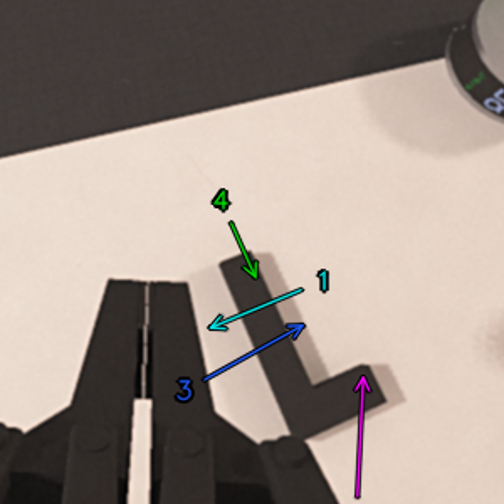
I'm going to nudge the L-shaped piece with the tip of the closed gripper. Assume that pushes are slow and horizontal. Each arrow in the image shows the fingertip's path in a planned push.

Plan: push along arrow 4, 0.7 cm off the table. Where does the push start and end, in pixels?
From (231, 222) to (255, 276)

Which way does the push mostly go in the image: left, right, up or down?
down

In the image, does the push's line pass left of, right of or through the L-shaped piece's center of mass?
Through it

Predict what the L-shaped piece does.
It slides along with almost no turn.
